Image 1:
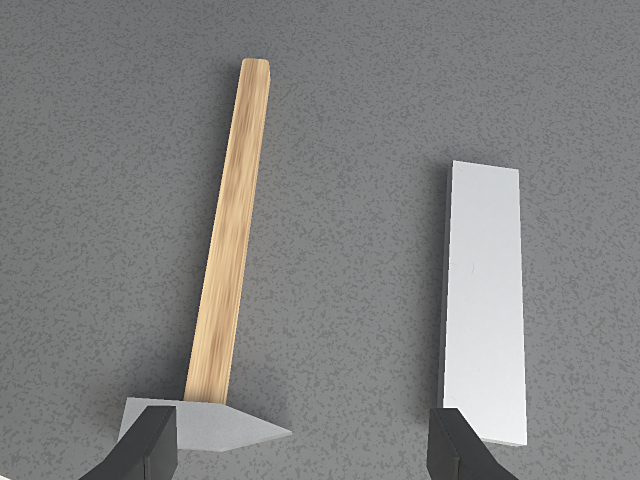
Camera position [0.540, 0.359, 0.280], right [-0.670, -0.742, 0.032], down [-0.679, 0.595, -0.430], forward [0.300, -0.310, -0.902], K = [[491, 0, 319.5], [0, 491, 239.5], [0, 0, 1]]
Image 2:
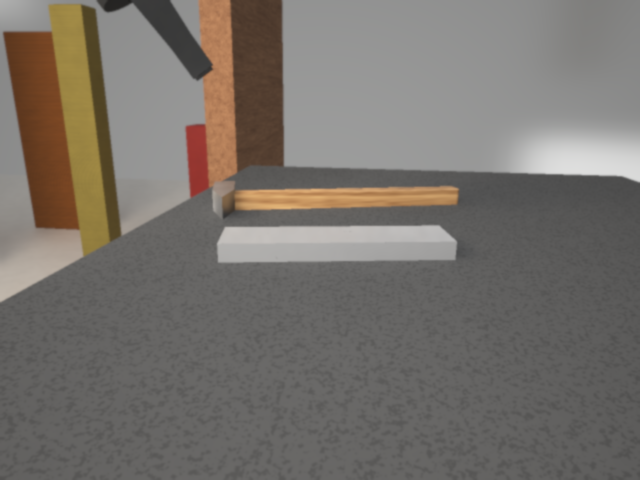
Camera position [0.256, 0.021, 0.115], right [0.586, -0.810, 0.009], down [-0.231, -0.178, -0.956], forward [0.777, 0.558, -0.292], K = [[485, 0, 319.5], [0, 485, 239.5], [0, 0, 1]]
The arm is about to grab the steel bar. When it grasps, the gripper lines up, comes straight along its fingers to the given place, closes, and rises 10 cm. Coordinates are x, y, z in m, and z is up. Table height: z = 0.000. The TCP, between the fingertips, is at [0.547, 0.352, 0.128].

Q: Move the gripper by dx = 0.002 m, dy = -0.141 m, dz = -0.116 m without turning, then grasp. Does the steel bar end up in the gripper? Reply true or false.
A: true
